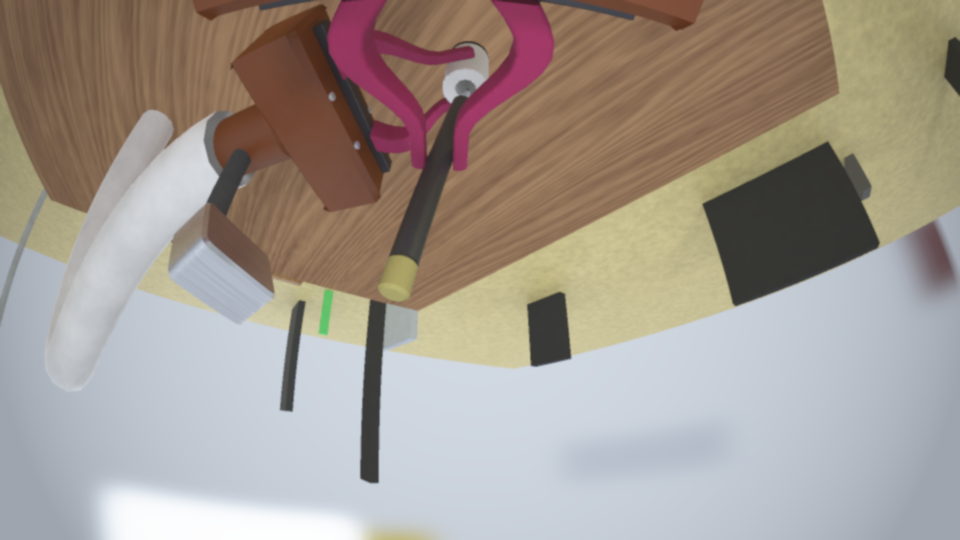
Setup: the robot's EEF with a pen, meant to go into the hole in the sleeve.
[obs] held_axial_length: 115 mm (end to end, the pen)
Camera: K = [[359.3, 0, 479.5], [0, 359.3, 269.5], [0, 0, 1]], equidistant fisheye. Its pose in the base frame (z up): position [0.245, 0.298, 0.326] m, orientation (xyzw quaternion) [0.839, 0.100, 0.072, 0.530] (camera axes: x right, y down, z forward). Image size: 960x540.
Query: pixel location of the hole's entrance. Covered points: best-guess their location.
[465, 88]

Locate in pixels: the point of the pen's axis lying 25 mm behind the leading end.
[457, 115]

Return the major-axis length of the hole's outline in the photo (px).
21

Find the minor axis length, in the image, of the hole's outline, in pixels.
17

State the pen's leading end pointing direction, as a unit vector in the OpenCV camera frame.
[0.17, -0.83, 0.53]

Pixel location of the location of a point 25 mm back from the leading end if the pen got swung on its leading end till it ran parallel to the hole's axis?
[466, 116]

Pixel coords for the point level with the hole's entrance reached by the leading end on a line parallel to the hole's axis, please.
[468, 85]

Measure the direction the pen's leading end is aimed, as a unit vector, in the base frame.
[0.21, -0.07, -0.98]

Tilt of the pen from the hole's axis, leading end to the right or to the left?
Right

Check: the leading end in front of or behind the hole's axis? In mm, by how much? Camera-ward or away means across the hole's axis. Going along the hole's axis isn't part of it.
2 mm in front

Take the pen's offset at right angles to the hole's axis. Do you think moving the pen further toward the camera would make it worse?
Yes

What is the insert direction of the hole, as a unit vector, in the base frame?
[0.06, -0.10, -0.99]
